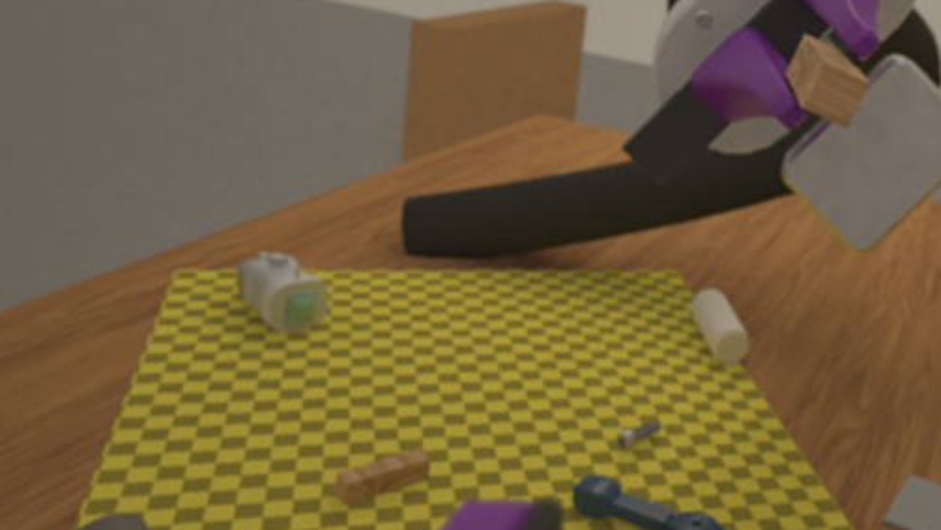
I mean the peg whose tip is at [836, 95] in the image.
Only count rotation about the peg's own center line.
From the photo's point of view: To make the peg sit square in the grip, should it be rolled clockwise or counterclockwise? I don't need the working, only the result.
Clockwise
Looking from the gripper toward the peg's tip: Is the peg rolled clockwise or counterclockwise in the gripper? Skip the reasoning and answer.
Clockwise
